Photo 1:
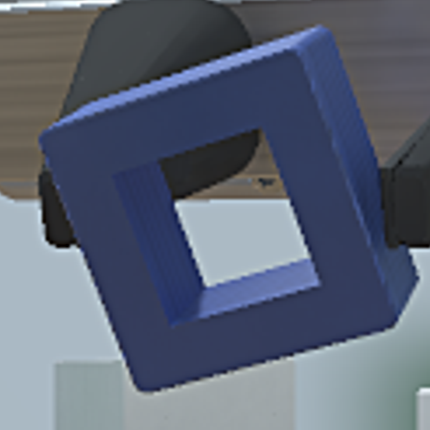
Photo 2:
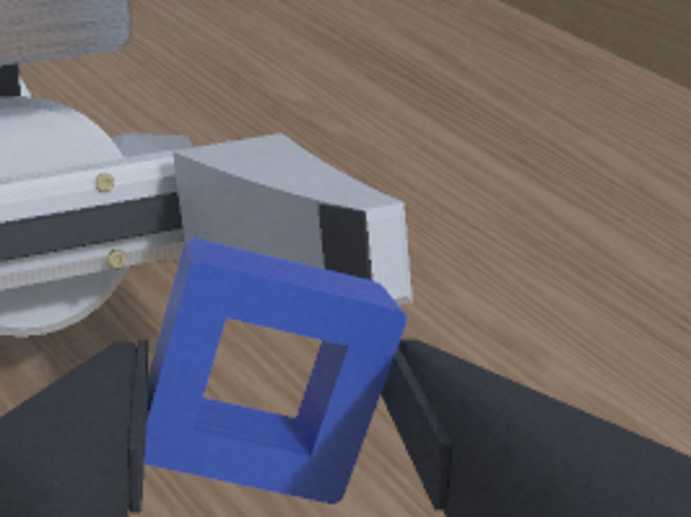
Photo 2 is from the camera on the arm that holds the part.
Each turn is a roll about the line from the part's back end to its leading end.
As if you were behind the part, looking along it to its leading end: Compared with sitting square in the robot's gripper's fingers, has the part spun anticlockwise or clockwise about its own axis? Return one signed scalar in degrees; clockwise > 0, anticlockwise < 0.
15
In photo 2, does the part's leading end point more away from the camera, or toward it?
Away
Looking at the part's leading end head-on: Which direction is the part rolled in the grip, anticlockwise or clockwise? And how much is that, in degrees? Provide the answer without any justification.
Anticlockwise, 15 degrees
